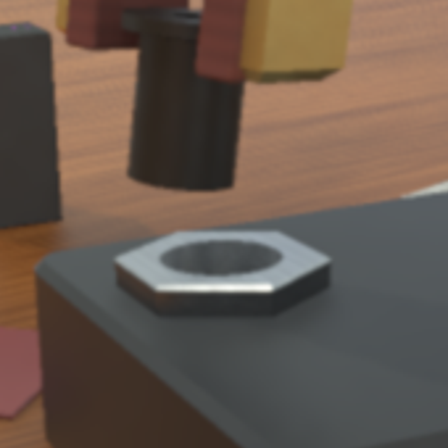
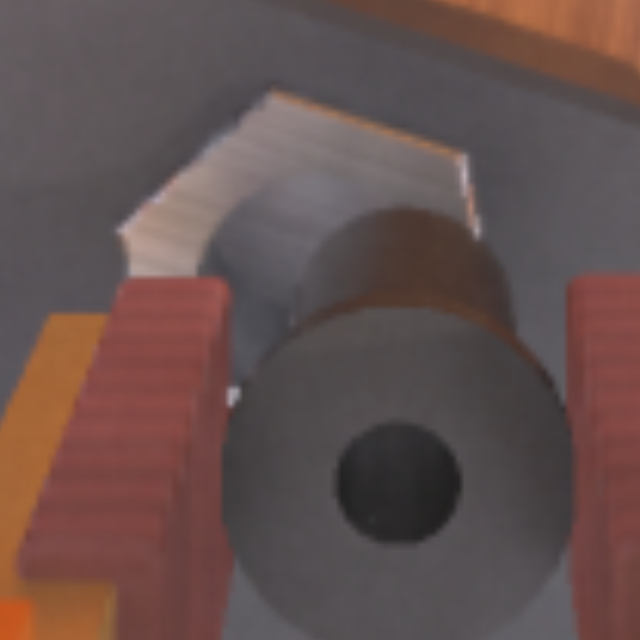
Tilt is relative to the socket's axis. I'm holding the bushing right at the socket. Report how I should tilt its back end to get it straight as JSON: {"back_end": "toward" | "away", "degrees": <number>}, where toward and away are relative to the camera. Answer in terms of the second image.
{"back_end": "toward", "degrees": 6}
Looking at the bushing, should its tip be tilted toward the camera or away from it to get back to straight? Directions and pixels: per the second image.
away
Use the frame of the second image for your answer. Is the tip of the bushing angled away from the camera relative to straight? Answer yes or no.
no
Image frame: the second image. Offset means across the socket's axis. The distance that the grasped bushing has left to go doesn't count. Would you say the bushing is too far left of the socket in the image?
No
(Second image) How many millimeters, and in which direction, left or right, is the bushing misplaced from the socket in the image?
6.1 mm, right
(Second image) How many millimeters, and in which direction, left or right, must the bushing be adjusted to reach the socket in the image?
6.1 mm, left
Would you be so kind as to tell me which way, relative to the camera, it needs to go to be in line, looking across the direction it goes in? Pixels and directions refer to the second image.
Away from the camera
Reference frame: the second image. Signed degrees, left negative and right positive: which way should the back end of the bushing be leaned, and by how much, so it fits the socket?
+5°
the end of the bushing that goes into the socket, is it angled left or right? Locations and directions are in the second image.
right
